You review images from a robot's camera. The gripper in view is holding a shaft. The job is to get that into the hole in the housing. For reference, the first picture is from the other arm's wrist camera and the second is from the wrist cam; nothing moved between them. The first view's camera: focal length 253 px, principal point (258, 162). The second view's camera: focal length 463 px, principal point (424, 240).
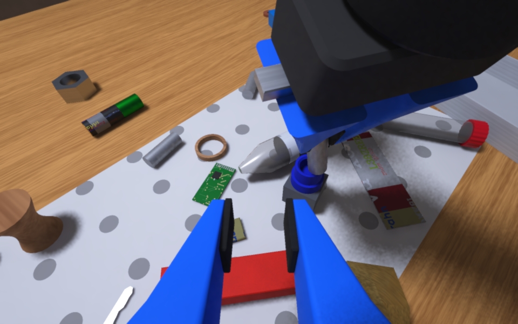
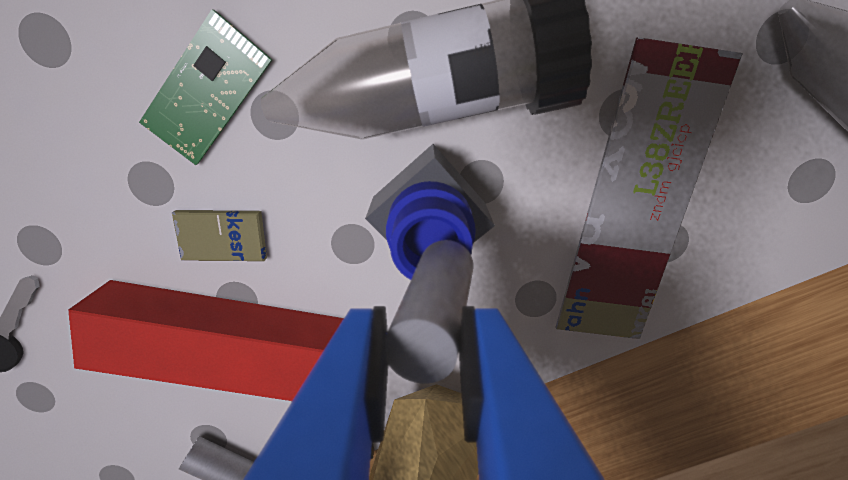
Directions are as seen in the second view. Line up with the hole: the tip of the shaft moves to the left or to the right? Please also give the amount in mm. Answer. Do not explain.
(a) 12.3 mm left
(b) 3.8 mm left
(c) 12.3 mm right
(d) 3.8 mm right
b

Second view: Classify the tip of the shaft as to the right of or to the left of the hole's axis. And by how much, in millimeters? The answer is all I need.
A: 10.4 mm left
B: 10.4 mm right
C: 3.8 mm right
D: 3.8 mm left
C

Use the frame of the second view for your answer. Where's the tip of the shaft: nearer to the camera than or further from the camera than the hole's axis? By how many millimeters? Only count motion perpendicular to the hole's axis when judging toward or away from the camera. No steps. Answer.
4.6 mm further

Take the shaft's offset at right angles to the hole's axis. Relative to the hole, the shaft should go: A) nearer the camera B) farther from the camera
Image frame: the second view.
A
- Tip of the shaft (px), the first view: (317, 166)
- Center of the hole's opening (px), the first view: (309, 165)
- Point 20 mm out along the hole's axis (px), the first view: (313, 148)
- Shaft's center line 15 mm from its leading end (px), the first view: (317, 155)
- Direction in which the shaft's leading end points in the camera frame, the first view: [0.19, 0.56, 0.81]
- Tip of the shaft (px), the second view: (446, 264)
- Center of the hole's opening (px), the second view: (431, 248)
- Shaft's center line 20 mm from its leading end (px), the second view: (435, 301)
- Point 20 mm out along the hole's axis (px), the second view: (432, 282)
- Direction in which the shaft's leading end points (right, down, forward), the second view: [0.17, -0.36, 0.92]
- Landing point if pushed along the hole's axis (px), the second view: (446, 262)
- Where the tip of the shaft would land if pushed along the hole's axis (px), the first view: (317, 168)

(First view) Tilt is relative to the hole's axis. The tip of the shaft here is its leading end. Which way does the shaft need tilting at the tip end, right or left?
Left
